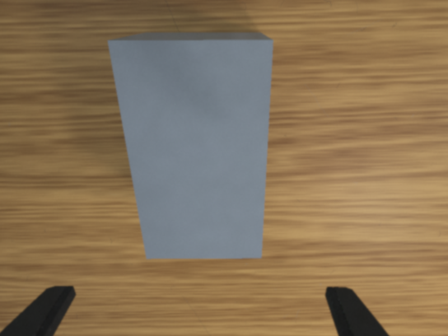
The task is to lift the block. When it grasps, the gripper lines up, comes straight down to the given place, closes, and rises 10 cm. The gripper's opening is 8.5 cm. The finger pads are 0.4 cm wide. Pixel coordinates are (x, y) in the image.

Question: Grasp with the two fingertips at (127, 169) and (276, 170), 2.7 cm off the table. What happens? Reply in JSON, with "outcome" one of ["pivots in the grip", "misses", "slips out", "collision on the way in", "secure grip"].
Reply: {"outcome": "secure grip"}
